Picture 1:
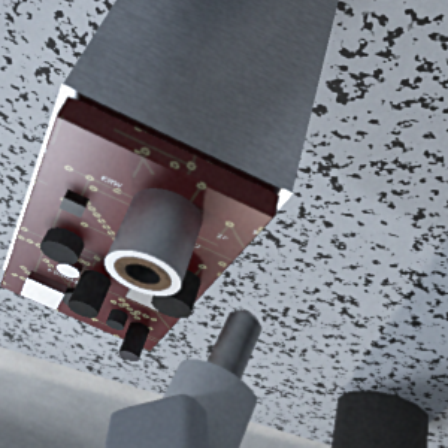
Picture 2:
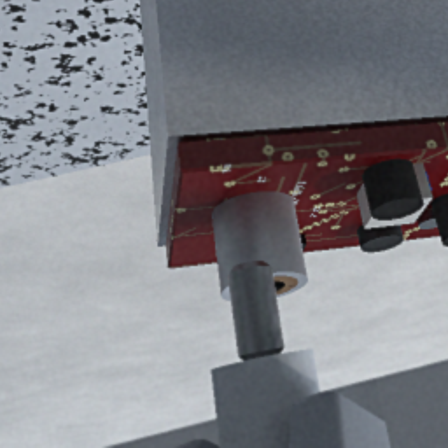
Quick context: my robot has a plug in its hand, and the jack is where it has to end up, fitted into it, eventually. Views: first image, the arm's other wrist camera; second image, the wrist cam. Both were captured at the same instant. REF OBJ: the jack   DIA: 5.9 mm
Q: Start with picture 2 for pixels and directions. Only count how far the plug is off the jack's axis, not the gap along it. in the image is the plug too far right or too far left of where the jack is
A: too far left

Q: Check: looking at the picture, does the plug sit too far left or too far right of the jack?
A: Too far left

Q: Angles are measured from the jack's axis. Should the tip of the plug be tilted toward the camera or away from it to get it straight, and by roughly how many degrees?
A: Away from the camera, 9°

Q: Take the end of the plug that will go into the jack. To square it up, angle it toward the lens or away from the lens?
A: Away from the lens

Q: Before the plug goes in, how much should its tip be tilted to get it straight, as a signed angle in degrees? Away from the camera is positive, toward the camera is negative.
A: +9°

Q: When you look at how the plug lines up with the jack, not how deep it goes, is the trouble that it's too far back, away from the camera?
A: No

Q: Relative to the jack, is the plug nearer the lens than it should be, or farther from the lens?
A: Nearer
